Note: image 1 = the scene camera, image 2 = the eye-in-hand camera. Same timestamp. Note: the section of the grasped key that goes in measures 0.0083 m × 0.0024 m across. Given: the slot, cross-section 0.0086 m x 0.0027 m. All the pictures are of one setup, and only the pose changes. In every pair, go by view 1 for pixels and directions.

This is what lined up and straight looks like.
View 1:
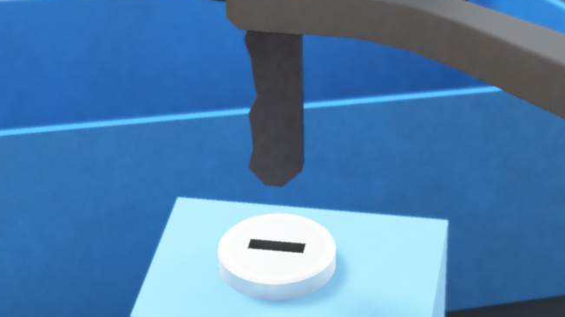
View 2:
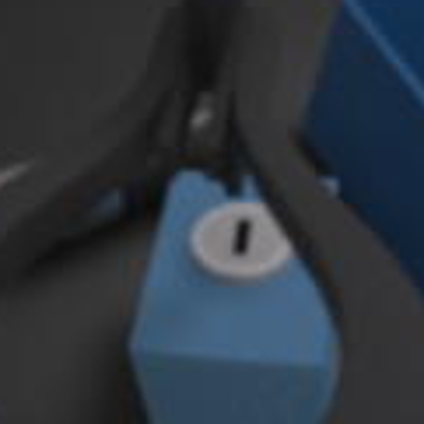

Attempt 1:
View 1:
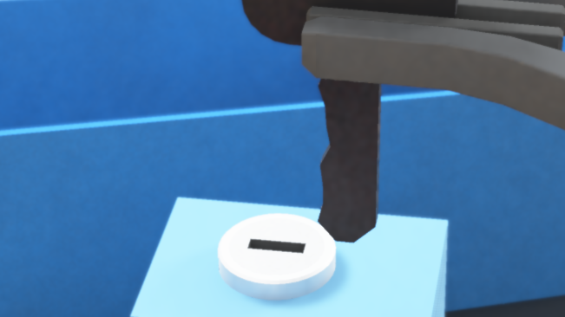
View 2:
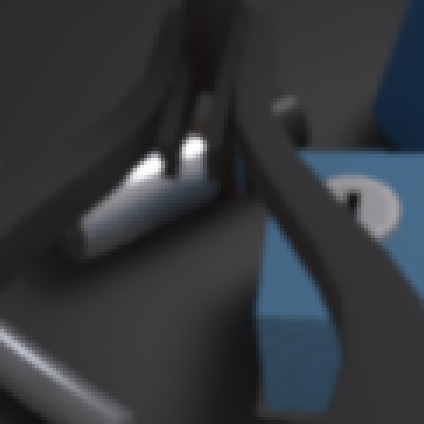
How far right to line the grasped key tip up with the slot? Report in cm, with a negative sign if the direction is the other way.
-0.98
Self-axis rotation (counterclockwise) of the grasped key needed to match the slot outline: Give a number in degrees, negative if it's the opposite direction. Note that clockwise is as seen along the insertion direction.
0
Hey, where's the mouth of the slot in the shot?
[276, 246]

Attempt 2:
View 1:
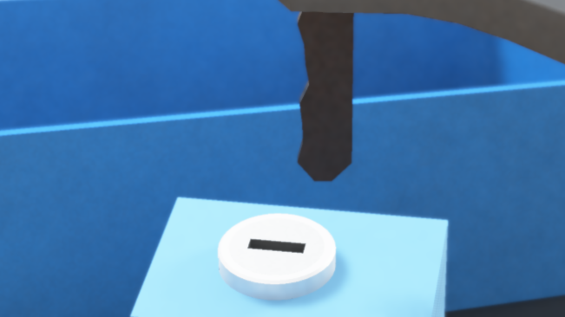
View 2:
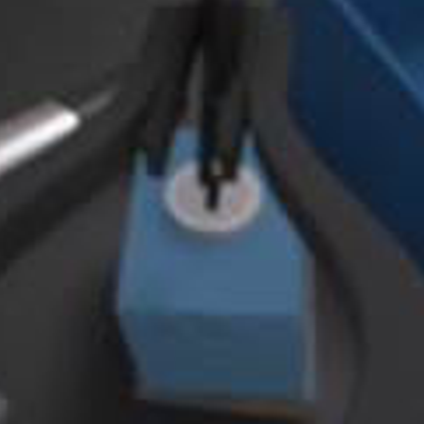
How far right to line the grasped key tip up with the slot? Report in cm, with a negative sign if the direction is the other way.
-0.70
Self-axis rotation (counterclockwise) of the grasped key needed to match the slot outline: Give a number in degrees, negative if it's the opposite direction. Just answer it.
-9
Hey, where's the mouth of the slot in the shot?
[276, 246]
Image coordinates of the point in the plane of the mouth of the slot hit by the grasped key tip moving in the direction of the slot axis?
[323, 249]
